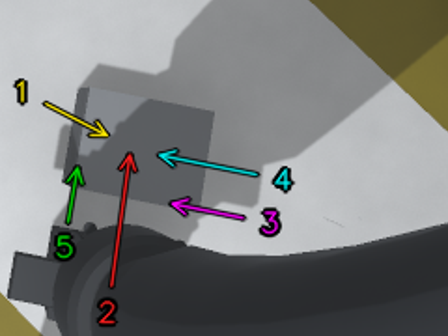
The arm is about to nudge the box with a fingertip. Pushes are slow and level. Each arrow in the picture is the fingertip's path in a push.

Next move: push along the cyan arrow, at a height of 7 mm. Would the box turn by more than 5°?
No
